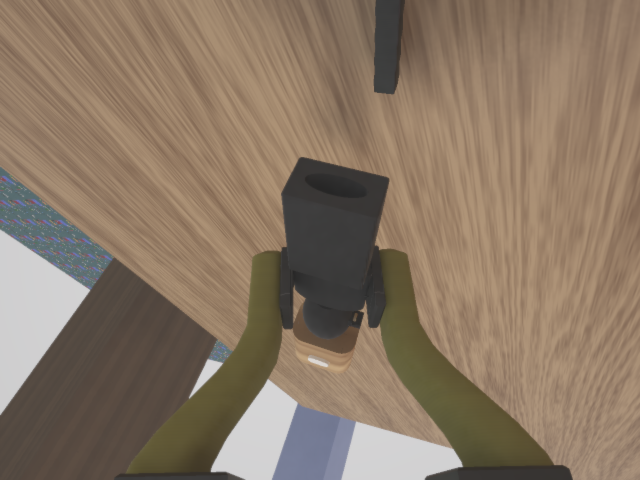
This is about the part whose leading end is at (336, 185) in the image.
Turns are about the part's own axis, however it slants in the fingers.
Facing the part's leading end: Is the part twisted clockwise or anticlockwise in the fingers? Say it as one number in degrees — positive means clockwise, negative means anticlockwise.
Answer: 20

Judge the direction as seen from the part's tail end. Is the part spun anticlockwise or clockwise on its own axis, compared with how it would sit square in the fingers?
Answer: Anticlockwise

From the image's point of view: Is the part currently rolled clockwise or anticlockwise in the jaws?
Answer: Clockwise

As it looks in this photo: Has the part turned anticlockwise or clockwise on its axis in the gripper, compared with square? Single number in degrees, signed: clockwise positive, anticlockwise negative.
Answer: 20
